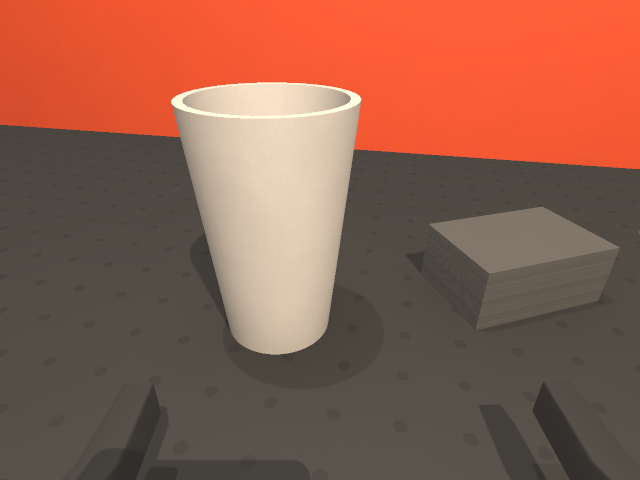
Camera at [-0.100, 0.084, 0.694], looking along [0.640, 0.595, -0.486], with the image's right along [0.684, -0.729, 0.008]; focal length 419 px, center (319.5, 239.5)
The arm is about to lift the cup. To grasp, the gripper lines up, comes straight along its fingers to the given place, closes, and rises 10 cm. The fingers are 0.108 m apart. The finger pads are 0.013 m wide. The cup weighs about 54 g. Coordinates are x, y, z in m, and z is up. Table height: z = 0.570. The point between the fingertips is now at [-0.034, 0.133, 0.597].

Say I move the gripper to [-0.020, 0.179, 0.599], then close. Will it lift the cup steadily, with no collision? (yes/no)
no
